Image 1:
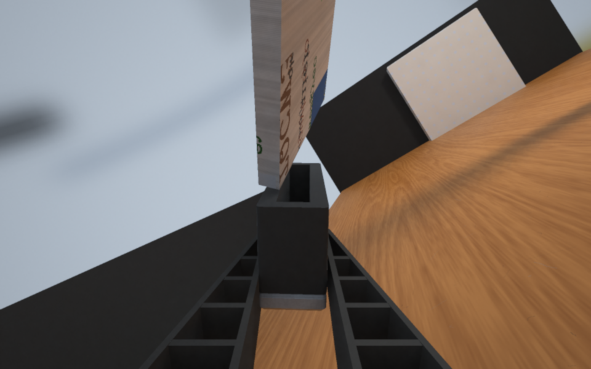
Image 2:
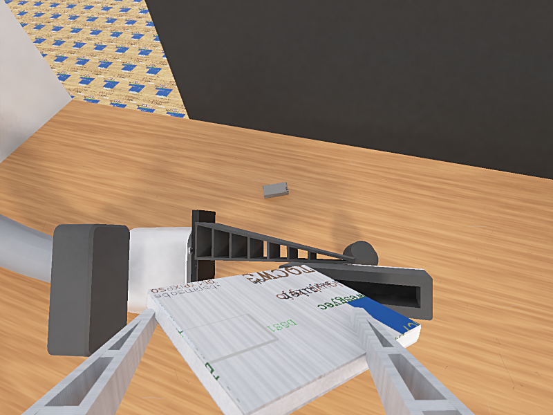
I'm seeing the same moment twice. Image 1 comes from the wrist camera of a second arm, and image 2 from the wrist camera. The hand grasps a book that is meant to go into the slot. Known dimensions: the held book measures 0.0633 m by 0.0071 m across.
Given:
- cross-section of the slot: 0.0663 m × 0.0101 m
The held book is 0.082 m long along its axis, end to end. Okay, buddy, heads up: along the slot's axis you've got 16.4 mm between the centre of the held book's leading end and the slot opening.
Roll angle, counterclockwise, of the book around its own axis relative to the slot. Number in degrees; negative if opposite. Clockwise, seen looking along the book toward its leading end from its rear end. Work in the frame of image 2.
-14
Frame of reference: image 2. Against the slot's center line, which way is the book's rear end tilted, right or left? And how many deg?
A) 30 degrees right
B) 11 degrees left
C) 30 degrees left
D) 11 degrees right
C
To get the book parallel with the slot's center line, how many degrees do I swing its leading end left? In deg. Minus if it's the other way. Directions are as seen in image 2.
30
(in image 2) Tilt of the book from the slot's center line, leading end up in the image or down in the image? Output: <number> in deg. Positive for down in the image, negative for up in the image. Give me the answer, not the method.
-2
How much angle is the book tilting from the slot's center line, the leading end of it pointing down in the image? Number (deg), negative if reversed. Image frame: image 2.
-2
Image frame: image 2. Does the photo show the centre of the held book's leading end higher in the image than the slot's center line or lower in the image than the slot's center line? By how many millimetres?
Higher, 0.2 mm
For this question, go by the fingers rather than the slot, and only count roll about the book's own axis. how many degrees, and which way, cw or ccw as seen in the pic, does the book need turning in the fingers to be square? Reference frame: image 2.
13° ccw
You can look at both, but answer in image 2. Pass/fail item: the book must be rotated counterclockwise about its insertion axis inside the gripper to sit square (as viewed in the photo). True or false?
True
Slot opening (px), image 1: (297, 178)
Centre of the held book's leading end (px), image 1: (297, 135)
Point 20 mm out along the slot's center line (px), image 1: (297, 126)
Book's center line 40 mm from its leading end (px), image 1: (302, 27)
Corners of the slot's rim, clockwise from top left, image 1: (289, 164), (310, 164), (310, 202), (276, 201)
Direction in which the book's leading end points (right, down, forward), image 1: [-0.04, 0.73, 0.68]
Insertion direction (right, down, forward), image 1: [0.00, 0.97, 0.23]
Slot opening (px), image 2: (349, 290)
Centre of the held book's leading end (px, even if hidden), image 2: (352, 296)
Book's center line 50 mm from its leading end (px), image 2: (267, 321)
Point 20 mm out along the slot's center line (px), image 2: (344, 298)
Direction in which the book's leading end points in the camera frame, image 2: [0.76, 0.01, 0.65]
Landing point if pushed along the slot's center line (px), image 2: (355, 290)
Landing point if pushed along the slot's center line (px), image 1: (296, 176)
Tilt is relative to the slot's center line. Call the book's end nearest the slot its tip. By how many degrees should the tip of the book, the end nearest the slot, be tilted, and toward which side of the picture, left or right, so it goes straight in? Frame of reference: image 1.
2° to the right
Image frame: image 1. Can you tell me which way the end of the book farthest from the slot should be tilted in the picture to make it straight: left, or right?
Left
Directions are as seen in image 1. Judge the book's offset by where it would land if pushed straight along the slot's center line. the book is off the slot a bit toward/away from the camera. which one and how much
away, 3.3 mm
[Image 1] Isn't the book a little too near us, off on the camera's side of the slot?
No
